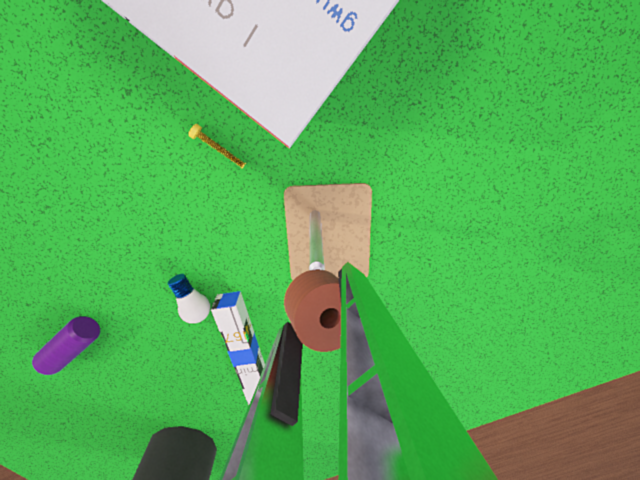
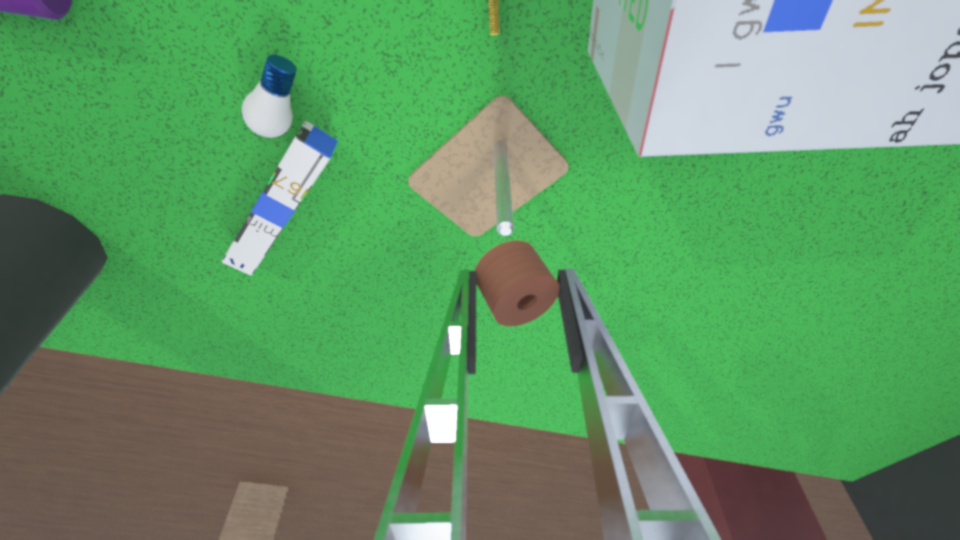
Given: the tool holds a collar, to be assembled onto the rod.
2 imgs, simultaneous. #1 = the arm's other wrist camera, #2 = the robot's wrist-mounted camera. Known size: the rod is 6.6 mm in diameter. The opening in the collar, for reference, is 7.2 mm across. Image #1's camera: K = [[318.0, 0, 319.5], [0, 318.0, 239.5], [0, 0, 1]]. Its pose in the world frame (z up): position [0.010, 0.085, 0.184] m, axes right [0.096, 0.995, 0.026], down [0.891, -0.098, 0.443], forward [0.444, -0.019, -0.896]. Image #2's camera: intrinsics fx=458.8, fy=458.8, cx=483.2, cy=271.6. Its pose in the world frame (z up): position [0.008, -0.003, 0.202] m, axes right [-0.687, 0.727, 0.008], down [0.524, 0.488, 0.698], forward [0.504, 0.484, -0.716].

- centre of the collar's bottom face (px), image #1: (314, 299)
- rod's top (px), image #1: (317, 270)
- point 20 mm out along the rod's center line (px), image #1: (318, 298)
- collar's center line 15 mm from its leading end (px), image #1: (327, 315)
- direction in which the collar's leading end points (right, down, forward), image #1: [-0.30, -0.18, 0.94]
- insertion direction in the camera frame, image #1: [-0.03, -0.44, 0.90]
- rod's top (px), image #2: (505, 231)
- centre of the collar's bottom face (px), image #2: (505, 266)
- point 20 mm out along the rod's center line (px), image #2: (508, 267)
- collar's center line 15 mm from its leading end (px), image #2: (523, 296)
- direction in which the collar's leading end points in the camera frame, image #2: [-0.38, -0.67, 0.63]
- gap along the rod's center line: 19.9 mm
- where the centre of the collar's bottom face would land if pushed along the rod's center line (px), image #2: (502, 229)
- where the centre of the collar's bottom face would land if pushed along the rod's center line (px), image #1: (314, 271)
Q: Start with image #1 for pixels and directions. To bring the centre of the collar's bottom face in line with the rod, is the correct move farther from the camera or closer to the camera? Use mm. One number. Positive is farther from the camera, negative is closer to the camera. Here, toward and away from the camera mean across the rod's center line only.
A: -0.4
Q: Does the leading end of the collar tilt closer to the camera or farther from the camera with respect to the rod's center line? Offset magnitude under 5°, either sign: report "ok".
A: farther
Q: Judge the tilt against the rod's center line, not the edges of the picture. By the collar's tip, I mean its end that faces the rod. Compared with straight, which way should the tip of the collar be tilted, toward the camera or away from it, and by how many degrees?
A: Toward the camera, 15°
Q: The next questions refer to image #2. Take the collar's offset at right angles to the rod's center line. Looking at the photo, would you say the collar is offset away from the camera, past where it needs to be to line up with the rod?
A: No
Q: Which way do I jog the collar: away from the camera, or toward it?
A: away
